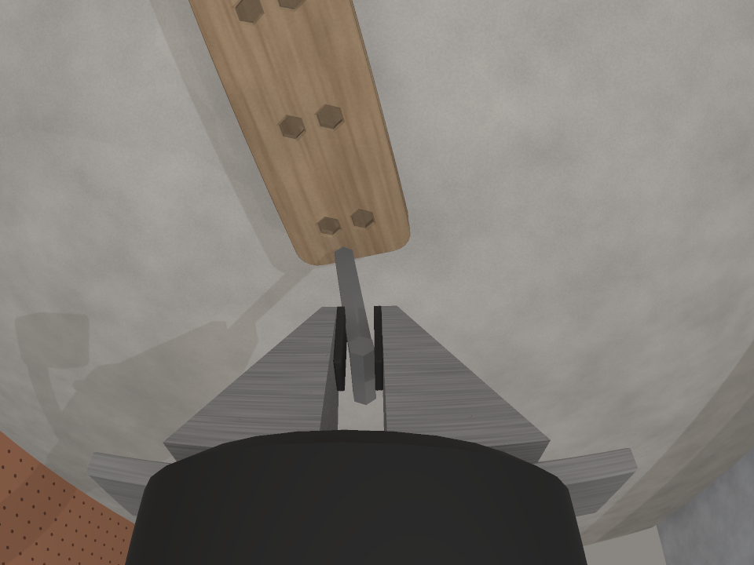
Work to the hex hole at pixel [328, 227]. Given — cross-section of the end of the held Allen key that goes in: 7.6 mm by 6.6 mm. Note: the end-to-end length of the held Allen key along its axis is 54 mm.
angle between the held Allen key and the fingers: 8 degrees
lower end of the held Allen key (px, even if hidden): (343, 254)
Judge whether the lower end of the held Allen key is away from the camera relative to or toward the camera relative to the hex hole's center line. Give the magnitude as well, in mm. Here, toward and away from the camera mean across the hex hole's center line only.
9.6 mm away
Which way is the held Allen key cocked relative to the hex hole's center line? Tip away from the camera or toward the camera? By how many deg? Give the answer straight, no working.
7 degrees away
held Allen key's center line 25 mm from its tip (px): (351, 297)
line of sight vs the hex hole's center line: 36 degrees
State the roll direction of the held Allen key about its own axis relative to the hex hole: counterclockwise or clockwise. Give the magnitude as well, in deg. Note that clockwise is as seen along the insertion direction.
13 degrees clockwise
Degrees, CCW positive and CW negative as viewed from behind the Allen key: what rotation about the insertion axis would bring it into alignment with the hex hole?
13°
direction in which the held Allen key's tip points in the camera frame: [-0.16, -0.59, 0.79]
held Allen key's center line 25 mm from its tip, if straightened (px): (340, 303)
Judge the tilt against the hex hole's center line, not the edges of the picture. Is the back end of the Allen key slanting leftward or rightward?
It slants rightward.
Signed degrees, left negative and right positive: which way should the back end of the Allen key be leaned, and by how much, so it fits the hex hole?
-8°
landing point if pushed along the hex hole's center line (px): (343, 250)
